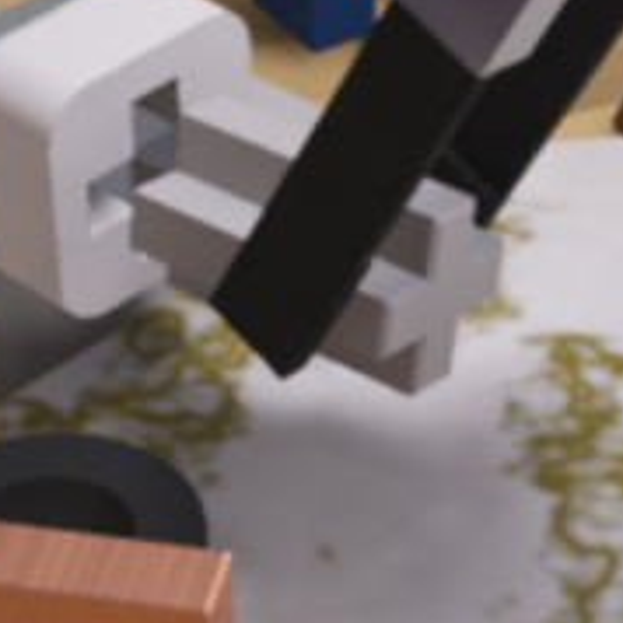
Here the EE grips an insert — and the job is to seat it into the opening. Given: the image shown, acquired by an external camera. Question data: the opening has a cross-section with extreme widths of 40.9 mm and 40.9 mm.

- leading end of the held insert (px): [189, 188]
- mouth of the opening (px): [159, 169]
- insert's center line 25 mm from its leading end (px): [281, 229]
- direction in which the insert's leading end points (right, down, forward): [-0.76, -0.39, 0.51]
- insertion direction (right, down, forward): [-0.69, -0.44, 0.57]
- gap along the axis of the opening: 8.5 mm
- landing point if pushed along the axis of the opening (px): [161, 173]
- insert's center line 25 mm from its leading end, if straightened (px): [273, 234]
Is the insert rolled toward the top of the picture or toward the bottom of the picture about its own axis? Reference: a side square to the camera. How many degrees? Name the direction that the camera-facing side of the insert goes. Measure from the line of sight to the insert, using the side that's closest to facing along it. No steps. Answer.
31 degrees down
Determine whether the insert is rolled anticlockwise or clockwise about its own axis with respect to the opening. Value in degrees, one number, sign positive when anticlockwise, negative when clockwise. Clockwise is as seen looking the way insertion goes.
-11
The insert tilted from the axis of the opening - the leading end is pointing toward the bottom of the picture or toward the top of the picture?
down
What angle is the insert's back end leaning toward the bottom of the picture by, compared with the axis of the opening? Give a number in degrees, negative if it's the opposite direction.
-4
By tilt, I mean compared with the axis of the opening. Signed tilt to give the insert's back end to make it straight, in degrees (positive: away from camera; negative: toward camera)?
-4°
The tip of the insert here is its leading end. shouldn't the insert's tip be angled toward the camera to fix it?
no
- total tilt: 6 degrees
